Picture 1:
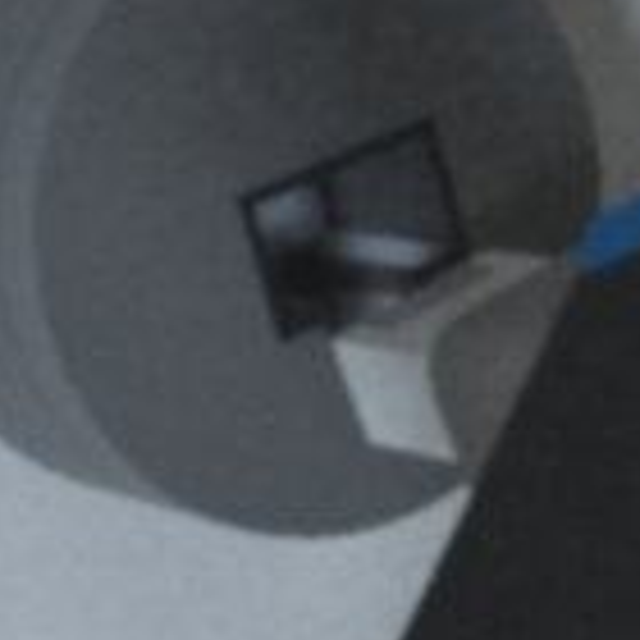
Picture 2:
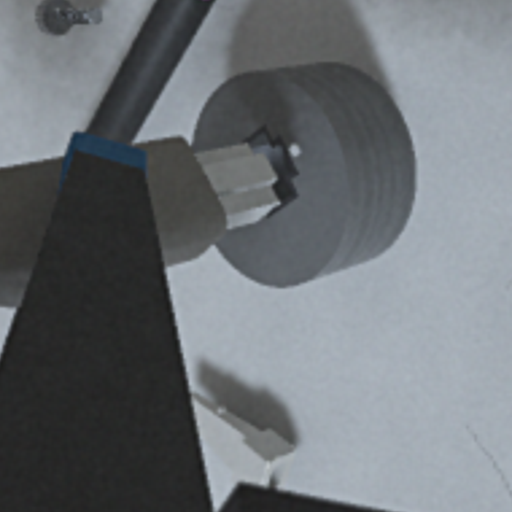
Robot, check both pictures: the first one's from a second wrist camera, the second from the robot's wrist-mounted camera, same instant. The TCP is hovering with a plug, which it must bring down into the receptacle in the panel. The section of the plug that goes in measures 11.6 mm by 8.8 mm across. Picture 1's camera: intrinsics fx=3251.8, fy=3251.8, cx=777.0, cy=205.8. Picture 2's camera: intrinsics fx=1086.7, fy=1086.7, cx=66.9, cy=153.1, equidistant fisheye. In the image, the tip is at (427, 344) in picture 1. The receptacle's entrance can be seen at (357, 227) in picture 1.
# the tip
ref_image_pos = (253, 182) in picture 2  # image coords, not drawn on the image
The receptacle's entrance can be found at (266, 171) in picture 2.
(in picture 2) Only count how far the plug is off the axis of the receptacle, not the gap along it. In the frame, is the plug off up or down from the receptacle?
down

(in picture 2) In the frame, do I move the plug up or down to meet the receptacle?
up

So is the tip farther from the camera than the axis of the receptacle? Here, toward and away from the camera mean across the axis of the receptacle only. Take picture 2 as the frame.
No

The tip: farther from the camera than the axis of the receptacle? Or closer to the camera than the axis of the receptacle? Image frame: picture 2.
Closer

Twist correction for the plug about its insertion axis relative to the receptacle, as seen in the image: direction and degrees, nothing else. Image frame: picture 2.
clockwise 4.9°

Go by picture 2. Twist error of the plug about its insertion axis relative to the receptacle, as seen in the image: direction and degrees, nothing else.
counterclockwise 4.9°
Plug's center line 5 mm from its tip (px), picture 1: (475, 353)
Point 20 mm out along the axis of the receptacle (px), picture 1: (546, 253)
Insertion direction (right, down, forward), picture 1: [-0.63, -0.07, 0.78]
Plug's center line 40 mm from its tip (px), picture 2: (60, 226)
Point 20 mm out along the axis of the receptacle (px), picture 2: (183, 190)
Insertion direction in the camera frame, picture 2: [0.81, -0.15, 0.57]
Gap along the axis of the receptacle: 9.5 mm
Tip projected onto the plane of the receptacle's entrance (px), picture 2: (291, 173)
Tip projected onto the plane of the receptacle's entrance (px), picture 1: (341, 328)
